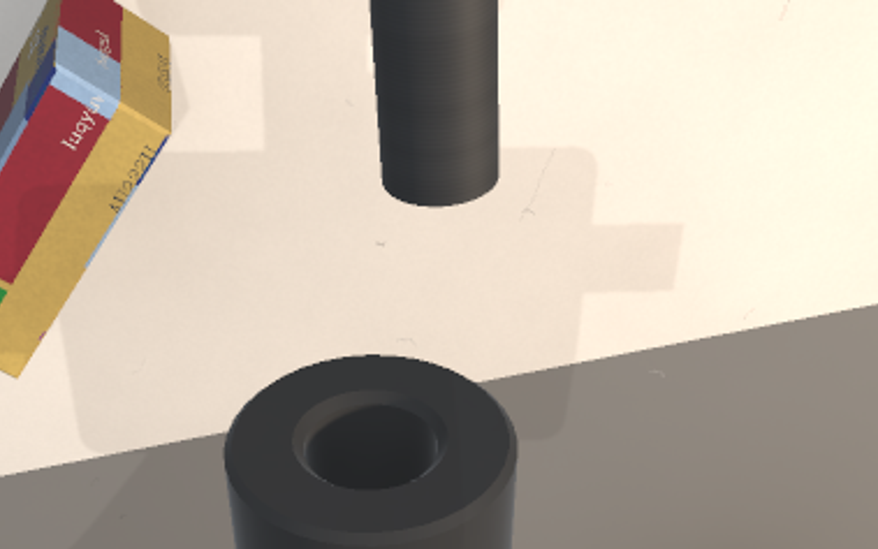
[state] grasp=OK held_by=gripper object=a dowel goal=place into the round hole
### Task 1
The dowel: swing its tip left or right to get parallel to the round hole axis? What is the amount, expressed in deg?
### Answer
left, 3 degrees
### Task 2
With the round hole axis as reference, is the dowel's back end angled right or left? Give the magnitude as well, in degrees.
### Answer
left, 3 degrees
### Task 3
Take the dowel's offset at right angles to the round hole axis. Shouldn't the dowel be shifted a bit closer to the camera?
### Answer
Yes
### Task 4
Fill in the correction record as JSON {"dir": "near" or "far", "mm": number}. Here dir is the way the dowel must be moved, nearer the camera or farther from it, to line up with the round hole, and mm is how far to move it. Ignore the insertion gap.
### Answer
{"dir": "near", "mm": 9}
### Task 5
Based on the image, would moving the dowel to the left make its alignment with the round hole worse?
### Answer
No
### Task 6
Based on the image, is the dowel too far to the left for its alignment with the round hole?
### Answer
No
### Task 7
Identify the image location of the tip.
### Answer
(440,177)
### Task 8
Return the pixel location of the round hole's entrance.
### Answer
(370,438)
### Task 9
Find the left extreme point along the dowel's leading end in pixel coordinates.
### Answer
(382,180)
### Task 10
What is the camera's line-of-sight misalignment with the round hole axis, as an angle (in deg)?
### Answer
51 degrees
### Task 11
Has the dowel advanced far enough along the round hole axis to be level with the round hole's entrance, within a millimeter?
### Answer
no
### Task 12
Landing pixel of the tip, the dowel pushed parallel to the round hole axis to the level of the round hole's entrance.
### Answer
(438,324)
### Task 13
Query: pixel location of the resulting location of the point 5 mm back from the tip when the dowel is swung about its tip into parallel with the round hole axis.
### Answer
(441,69)
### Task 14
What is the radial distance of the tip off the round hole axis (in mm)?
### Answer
9 mm
